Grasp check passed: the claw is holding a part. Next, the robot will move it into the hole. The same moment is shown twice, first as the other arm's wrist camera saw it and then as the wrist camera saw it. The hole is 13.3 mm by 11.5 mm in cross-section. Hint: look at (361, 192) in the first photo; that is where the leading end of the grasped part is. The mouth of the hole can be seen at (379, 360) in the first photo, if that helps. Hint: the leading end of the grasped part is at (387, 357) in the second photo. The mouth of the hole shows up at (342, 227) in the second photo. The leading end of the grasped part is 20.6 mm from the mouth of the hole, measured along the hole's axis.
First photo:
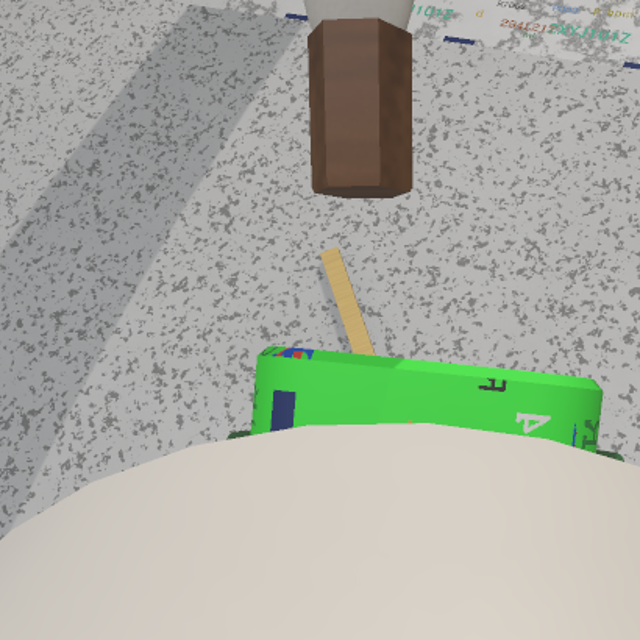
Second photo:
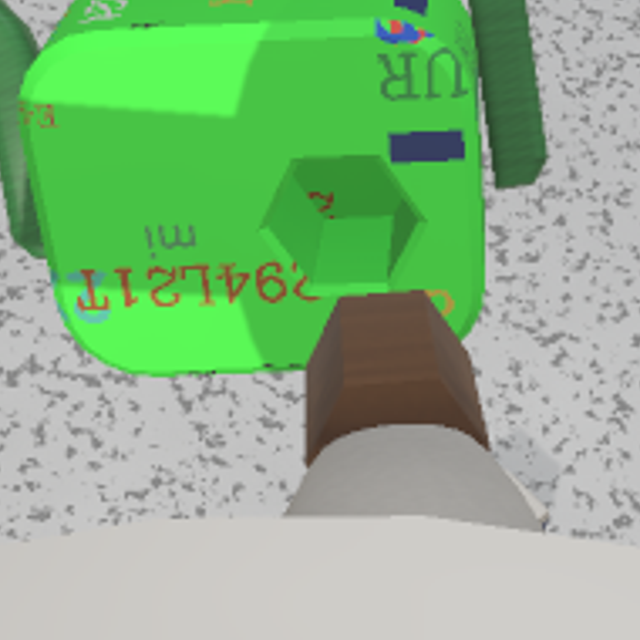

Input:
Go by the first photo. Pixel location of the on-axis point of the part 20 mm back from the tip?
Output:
(359, 20)
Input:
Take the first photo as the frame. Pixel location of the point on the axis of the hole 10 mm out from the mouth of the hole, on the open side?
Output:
(387, 279)
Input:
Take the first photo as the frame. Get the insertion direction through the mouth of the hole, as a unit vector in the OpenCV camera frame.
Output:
[-0.10, 0.99, 0.08]
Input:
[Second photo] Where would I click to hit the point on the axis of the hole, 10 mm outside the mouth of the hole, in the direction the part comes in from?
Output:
(334, 276)
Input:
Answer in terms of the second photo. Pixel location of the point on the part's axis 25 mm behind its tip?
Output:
(403, 500)
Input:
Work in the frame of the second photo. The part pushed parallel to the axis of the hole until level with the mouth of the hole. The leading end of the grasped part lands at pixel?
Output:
(397, 246)
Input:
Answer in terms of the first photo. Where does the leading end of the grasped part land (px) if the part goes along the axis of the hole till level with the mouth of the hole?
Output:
(346, 357)
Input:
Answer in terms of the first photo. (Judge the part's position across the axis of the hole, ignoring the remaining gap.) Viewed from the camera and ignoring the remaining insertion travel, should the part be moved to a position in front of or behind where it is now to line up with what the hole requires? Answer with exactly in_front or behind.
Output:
in_front
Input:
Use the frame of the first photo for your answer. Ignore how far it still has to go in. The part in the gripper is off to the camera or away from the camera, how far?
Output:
Away from the camera, 3 mm.
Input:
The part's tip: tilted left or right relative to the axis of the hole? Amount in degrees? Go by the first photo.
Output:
right, 6 degrees
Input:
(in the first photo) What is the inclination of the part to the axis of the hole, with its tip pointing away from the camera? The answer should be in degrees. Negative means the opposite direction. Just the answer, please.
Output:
+5
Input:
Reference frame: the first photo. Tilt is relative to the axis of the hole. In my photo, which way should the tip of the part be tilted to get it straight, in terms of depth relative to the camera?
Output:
Toward the camera
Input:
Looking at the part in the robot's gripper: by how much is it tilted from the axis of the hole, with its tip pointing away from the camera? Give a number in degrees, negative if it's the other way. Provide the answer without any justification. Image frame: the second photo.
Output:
+7
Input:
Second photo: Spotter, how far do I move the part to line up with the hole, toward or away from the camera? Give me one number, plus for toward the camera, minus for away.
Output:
+1 mm
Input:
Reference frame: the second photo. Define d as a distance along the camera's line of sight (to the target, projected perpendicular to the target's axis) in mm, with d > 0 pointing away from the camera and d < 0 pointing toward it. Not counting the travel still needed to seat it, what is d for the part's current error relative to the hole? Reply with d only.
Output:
1
